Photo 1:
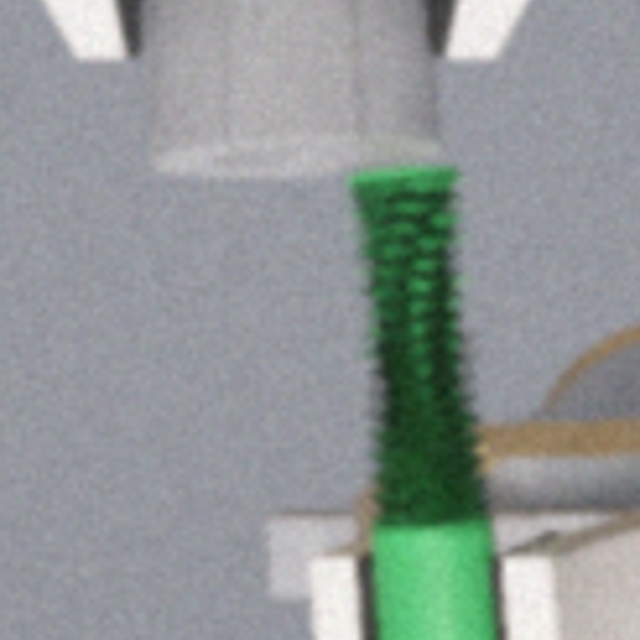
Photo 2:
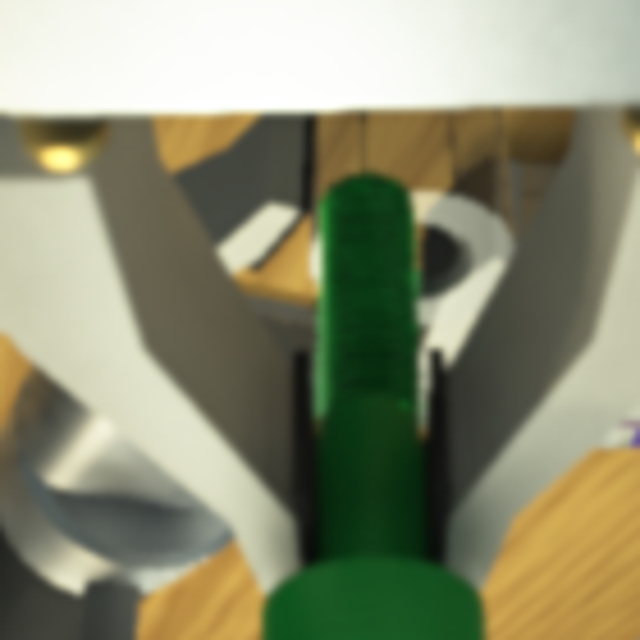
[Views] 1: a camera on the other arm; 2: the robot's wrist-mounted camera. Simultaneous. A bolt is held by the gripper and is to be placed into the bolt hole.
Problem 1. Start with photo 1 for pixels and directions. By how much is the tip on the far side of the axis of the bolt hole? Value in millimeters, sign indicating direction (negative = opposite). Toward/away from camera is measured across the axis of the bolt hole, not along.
9.5
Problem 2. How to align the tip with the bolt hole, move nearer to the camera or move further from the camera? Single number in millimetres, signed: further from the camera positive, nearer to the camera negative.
-9.5
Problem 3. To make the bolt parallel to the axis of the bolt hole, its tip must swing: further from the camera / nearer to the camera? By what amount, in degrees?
further, 1°
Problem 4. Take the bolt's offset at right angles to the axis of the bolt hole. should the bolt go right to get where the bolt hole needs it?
no
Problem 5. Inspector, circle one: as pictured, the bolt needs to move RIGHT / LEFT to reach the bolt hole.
Left
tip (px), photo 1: (403, 172)
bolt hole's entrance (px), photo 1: (296, 157)
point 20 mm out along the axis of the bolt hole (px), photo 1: (308, 377)
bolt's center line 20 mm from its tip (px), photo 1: (420, 379)
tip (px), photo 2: (367, 203)
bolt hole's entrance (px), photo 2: (413, 263)
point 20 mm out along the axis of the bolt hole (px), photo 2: (418, 388)
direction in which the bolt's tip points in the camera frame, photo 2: [-0.01, -0.86, 0.51]
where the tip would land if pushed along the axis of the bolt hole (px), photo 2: (367, 198)
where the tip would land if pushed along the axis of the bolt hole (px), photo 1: (402, 164)
